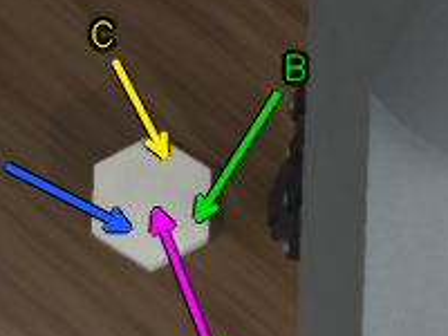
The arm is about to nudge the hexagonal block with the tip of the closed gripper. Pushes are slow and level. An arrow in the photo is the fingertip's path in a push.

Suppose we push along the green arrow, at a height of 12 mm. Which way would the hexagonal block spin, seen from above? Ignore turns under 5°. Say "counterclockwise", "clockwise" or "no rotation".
clockwise
